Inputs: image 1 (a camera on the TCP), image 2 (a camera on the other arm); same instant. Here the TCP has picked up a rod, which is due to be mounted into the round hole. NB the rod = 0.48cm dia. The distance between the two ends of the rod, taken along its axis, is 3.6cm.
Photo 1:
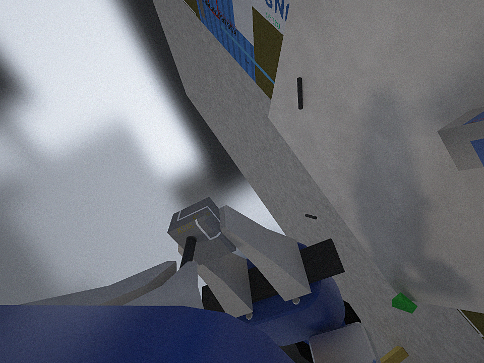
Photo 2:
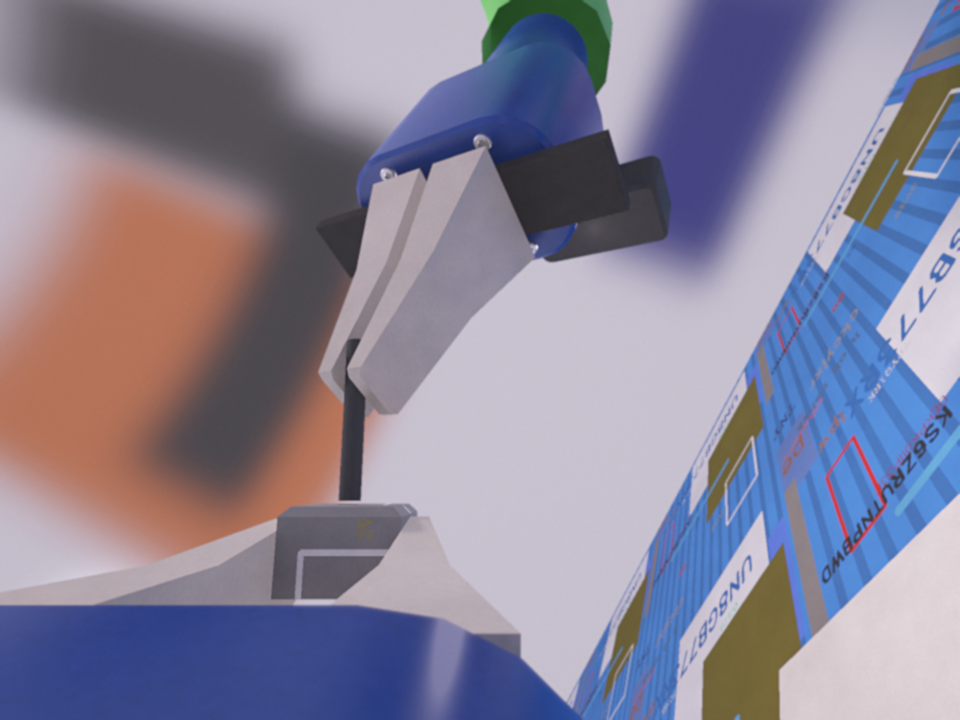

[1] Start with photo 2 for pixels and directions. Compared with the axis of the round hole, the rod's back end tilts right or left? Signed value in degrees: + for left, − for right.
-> 0
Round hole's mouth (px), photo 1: (191, 239)
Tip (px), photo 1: (191, 240)
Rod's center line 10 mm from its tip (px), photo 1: (187, 256)
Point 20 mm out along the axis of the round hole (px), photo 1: (184, 273)
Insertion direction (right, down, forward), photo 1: [0.01, -0.55, 0.84]
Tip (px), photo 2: (349, 500)
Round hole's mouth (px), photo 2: (349, 504)
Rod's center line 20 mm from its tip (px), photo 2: (354, 409)
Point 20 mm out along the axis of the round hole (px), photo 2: (354, 412)
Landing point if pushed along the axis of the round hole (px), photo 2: (349, 504)
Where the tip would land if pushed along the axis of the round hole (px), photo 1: (191, 239)
